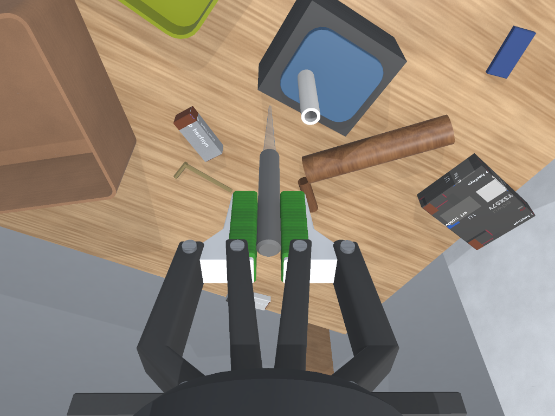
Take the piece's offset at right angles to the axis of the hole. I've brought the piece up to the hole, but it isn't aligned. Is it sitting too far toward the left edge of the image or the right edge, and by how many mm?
The left edge, 20.9 mm

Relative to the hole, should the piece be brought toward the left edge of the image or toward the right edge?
It should be brought toward the right edge.

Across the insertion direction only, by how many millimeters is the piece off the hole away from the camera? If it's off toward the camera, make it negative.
-16.6 mm

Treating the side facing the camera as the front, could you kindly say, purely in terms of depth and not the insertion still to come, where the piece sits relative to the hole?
In front of it

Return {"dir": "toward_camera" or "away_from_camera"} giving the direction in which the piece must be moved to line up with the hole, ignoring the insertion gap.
{"dir": "away_from_camera"}
